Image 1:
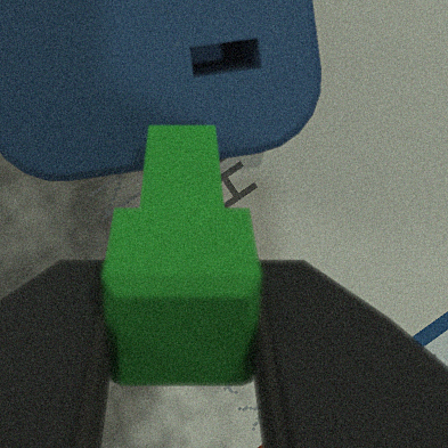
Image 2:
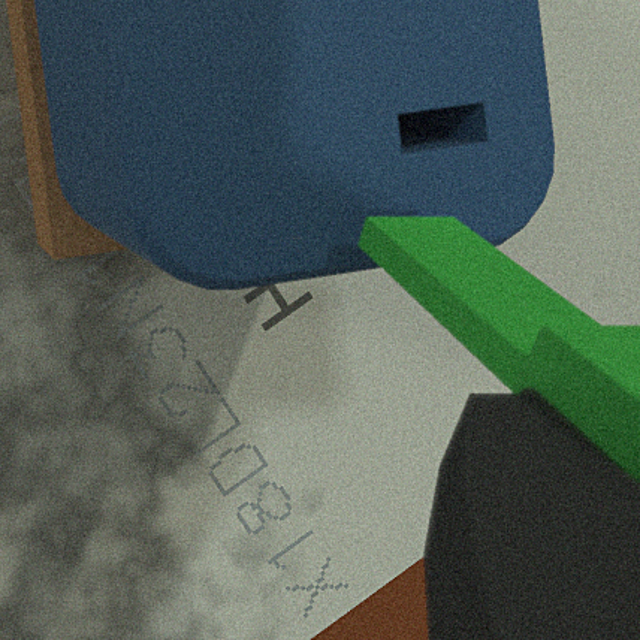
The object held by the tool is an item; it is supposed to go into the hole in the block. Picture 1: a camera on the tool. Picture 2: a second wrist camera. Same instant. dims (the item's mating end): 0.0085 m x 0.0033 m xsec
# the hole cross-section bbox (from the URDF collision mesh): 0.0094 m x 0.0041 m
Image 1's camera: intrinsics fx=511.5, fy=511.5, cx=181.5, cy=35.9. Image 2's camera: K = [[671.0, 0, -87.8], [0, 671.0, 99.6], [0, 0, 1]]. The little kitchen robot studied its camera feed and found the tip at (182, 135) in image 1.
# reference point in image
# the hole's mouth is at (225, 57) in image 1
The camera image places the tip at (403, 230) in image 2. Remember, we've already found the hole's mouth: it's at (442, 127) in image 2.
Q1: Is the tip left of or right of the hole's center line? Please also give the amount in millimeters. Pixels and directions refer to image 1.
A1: 6.0 mm left
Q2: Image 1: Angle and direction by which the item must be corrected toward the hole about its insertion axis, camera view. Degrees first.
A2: 7.0° counterclockwise
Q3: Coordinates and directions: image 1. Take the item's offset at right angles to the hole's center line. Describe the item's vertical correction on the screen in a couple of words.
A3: Move it up
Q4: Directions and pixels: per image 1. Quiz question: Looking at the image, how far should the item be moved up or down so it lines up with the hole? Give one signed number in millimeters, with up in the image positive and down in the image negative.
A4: +9.9 mm
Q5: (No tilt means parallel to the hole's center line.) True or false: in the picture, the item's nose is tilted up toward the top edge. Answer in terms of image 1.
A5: True
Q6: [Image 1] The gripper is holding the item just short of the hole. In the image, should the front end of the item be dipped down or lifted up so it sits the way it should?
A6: down
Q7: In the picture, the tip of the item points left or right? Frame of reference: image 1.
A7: right
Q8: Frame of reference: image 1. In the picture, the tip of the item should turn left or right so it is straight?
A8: left
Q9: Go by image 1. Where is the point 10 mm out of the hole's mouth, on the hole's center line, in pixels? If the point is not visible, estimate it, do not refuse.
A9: (238, 62)
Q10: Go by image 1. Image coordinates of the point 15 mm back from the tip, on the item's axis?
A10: (181, 217)
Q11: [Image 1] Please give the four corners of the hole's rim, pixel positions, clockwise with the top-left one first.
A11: (189, 47), (257, 37), (261, 68), (193, 77)
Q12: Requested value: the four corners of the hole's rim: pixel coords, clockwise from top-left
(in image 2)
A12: (397, 114), (483, 101), (488, 141), (401, 154)
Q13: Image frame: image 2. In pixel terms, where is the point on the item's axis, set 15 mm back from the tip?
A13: (533, 337)
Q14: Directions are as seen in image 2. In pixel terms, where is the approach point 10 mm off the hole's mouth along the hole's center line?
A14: (539, 134)
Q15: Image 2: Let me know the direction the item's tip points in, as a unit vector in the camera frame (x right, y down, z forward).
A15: [0.00, -0.38, 0.92]
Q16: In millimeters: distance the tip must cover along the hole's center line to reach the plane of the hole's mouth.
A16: 2.4 mm
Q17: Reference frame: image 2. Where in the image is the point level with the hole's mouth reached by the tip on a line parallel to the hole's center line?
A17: (385, 225)
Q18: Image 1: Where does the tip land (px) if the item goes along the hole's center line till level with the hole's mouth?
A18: (181, 131)
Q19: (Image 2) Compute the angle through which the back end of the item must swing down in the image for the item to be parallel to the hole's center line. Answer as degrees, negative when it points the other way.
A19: -21.9
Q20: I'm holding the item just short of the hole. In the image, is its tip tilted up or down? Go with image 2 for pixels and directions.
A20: Up
